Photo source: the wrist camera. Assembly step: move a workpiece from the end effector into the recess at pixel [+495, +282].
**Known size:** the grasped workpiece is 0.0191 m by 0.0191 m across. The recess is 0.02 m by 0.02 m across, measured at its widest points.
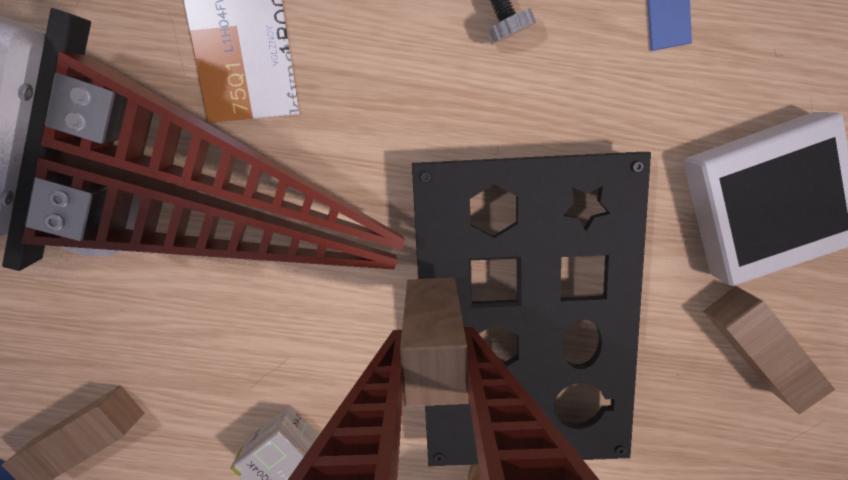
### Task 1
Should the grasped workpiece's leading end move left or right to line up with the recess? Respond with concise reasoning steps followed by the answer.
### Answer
Tip at (431, 300), recess at (495, 282)
Gap along the axis ≈ 11.2 mm
Pushed straight in, it lands at (431, 290)
Its miss has a component of 63.8 px left
Scale that way ≈ 2.32 px/mm
Offset = 63.8 / 2.32 = 27.5 mm
Answer: Right
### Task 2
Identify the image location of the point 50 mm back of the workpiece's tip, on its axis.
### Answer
(434, 359)
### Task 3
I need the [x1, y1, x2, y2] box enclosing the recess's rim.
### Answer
[471, 259, 518, 305]
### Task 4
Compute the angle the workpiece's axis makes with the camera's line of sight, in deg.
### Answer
22°
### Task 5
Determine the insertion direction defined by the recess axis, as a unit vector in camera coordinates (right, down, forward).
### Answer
[0.00, -0.25, 0.97]
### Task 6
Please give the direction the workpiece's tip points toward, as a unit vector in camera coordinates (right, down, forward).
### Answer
[0.00, -0.25, 0.97]
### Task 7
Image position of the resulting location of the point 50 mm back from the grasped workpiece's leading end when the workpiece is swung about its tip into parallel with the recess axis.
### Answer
(434, 359)
